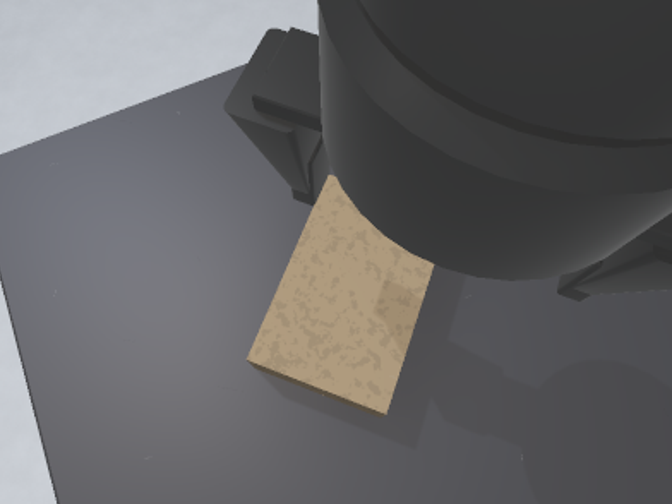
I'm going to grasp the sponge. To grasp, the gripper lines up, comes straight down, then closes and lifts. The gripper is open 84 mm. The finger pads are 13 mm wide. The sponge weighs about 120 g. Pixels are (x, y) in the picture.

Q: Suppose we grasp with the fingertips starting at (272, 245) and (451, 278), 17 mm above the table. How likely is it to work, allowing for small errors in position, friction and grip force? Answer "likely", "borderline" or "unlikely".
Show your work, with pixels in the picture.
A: Way in: clear.
The fingers overlap it by 9 mm from their tips.
Width at the pads: 63 mm
Once gripped, the pads press on it about 10° from head-on.
Weight: about 120 g
Center of mass: (353, 291), 14 mm horizontally from the middle of where it's gripped
The pads can hold that.
Answer: likely
